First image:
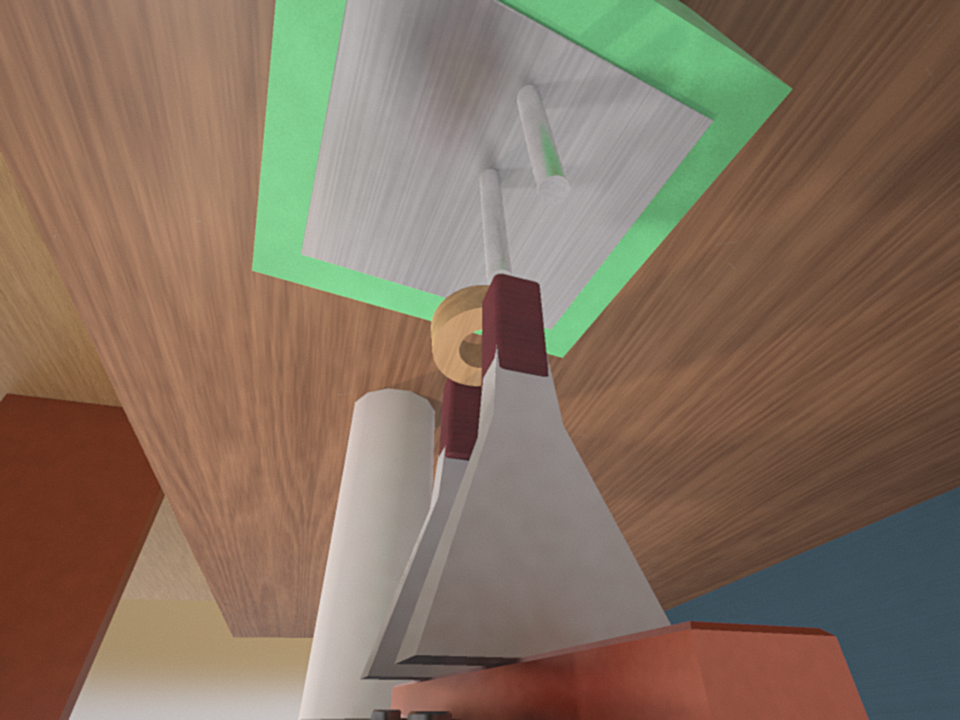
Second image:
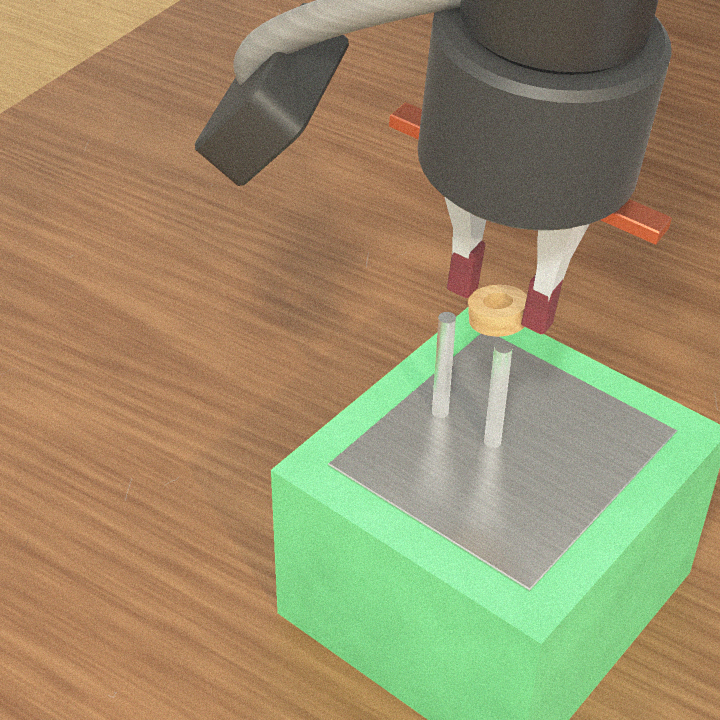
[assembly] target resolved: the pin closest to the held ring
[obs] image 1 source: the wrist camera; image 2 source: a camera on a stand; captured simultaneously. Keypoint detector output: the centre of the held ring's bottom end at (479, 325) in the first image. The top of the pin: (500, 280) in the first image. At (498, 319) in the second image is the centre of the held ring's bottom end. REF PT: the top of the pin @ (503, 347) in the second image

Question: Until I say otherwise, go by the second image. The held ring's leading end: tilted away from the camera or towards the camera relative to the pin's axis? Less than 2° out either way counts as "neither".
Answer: Towards
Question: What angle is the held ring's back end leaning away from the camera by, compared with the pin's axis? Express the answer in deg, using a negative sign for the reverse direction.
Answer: 5.6
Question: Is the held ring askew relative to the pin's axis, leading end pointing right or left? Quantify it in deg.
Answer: 6.7° right
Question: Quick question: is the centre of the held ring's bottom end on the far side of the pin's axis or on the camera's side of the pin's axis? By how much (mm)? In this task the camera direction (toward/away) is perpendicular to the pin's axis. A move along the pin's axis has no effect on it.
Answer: 6.2 mm to the camera's side
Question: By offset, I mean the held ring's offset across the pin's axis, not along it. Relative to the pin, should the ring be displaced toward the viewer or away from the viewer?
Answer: Away from the viewer
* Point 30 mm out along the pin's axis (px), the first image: (508, 361)
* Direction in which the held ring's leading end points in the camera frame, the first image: [-0.13, -0.67, 0.74]
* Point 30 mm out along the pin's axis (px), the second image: (509, 291)
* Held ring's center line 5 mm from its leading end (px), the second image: (498, 309)
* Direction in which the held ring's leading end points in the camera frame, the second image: [0.09, 0.81, 0.58]
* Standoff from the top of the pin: 19.9 mm
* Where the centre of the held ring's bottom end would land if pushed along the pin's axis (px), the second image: (494, 356)
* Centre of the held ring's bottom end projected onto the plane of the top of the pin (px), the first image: (476, 274)
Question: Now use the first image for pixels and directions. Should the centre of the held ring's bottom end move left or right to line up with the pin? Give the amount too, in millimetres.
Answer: 6.4 mm right
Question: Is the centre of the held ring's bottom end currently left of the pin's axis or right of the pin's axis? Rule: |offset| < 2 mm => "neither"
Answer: Left
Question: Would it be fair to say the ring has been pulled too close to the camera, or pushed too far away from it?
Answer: pulled
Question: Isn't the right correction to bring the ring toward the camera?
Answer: No
